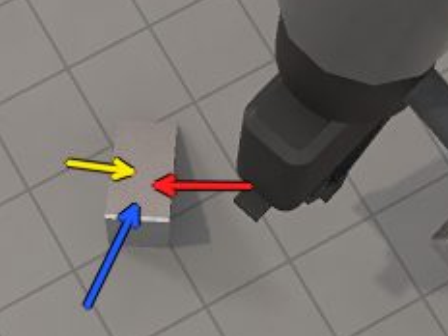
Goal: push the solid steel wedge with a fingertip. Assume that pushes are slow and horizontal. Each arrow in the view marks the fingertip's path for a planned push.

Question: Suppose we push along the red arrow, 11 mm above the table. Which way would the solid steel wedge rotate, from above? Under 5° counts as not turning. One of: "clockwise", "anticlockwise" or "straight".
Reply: anticlockwise
